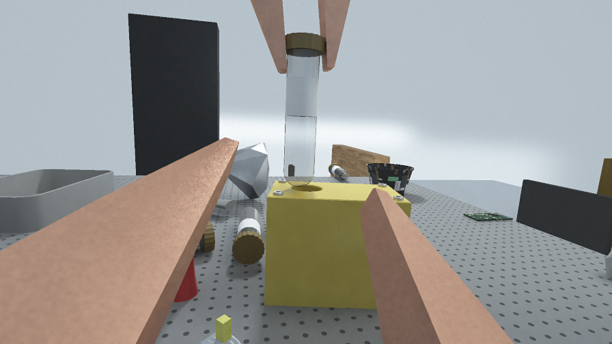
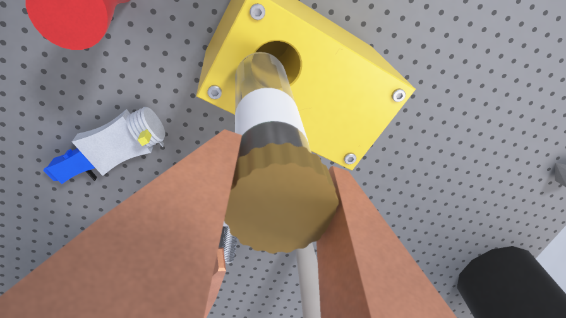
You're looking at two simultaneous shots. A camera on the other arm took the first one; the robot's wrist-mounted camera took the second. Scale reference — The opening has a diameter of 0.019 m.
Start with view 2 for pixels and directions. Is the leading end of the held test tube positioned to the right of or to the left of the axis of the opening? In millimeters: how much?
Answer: 6.6 mm left
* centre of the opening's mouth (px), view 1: (306,187)
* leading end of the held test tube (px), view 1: (298,186)
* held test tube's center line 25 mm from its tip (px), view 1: (300,145)
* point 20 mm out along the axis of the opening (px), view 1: (308,155)
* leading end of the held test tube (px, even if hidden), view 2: (259,70)
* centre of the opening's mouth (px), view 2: (276,66)
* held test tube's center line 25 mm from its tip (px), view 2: (263,95)
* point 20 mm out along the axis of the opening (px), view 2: (281,85)
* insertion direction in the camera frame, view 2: [-0.10, -0.53, 0.84]
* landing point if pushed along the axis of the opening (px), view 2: (259,68)
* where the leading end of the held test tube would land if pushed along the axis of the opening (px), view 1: (298,188)

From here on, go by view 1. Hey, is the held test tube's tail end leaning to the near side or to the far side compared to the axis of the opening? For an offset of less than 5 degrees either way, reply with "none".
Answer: none
